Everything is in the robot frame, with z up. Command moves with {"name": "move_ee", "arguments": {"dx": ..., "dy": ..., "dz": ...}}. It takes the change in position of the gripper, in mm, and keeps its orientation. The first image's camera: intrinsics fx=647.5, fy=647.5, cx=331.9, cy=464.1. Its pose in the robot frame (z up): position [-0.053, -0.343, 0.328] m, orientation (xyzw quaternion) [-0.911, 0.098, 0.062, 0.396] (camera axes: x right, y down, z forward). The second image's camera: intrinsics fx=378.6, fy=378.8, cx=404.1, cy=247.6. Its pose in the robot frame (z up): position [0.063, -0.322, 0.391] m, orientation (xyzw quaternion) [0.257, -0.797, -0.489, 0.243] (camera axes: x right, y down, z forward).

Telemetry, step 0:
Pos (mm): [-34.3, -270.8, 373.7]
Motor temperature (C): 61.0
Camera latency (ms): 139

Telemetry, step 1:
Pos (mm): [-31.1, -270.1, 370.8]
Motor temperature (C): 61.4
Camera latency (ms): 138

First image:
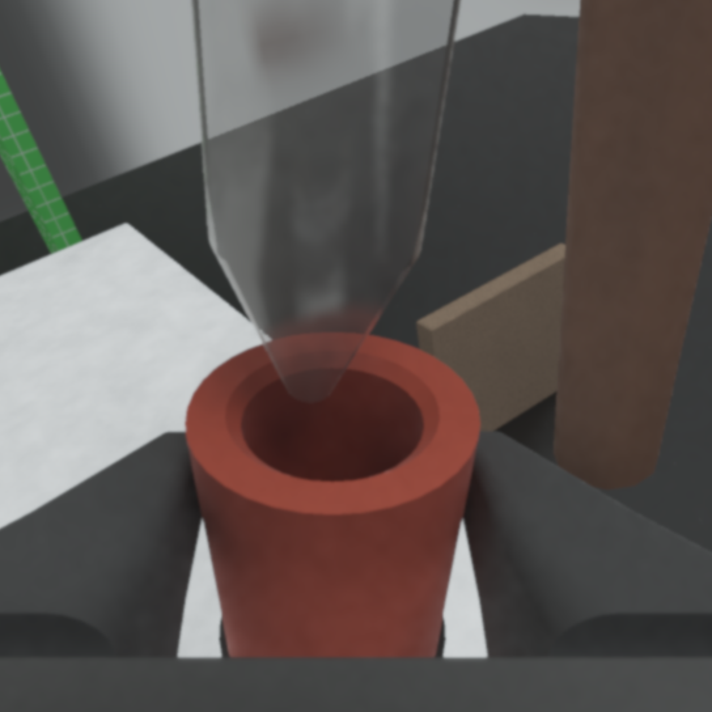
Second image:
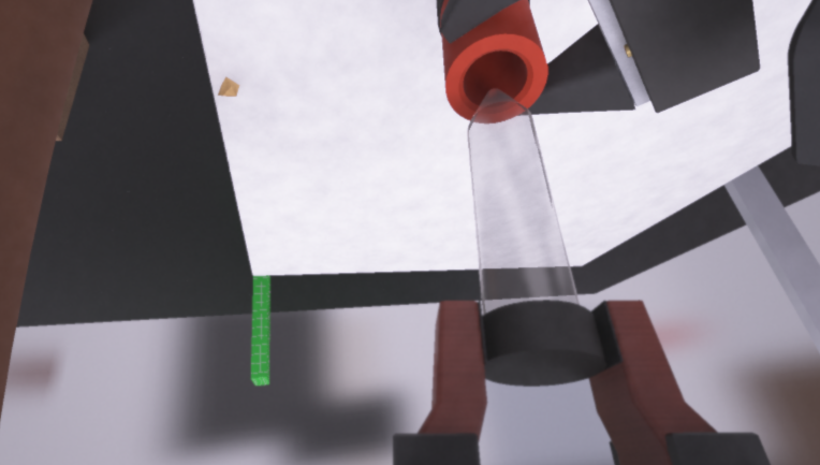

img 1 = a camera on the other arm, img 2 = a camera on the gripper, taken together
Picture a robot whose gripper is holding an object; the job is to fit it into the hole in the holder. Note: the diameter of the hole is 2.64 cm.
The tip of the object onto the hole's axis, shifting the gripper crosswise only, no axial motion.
{"name": "move_ee", "arguments": {"dx": 2.9, "dy": -3.1, "dz": -0.6}}
